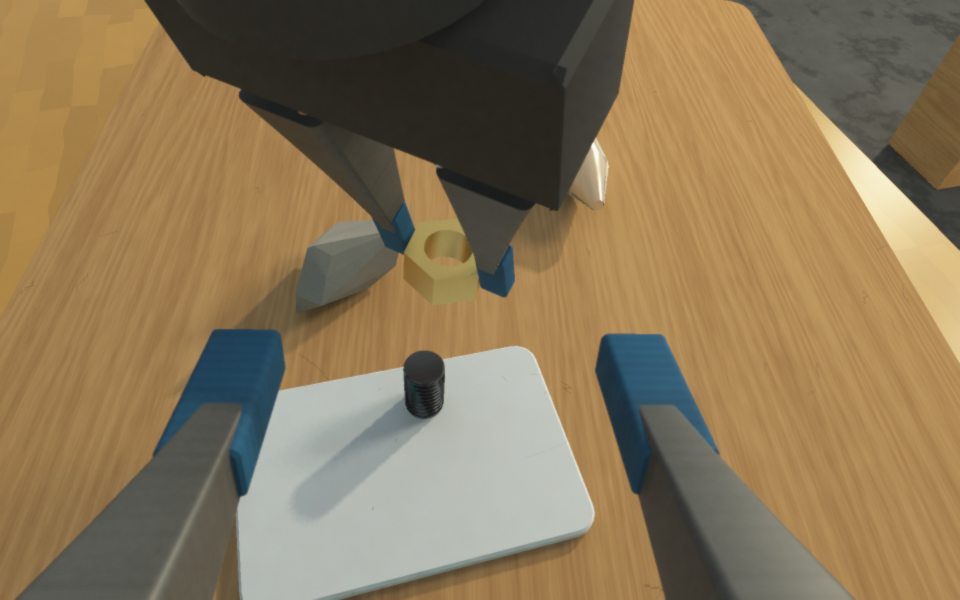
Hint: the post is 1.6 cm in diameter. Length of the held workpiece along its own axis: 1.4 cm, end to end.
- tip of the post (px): [424, 366]
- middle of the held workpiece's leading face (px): [445, 274]
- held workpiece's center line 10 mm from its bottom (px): [447, 255]
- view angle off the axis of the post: 34°
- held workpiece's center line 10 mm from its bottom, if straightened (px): [446, 254]
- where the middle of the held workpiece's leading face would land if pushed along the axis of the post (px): [443, 334]
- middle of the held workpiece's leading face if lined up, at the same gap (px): [424, 306]
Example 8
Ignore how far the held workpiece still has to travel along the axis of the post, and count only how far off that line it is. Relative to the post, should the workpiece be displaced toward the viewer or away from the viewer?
Toward the viewer
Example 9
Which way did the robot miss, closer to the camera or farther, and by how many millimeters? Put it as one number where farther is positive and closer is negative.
+15 mm
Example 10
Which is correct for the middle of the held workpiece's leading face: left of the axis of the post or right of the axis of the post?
right
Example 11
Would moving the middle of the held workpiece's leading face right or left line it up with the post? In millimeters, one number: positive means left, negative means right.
7
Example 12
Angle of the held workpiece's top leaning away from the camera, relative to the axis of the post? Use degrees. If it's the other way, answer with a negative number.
-1
